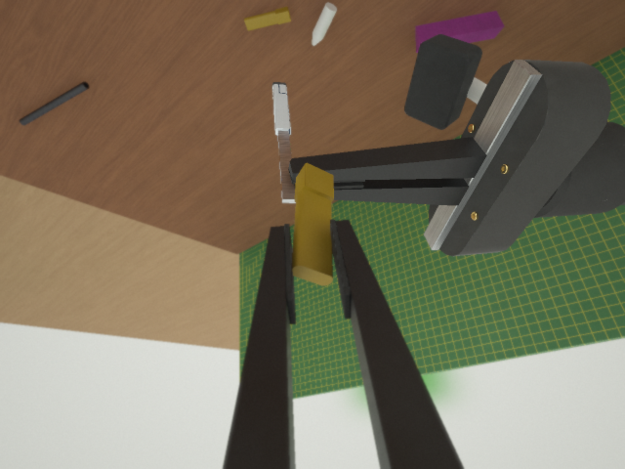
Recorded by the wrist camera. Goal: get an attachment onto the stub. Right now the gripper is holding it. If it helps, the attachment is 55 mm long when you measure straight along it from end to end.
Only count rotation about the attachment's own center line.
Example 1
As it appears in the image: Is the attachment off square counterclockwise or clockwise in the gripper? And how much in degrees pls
clockwise, 32 degrees
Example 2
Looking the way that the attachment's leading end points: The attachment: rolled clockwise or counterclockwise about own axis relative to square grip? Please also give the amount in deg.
clockwise, 32 degrees
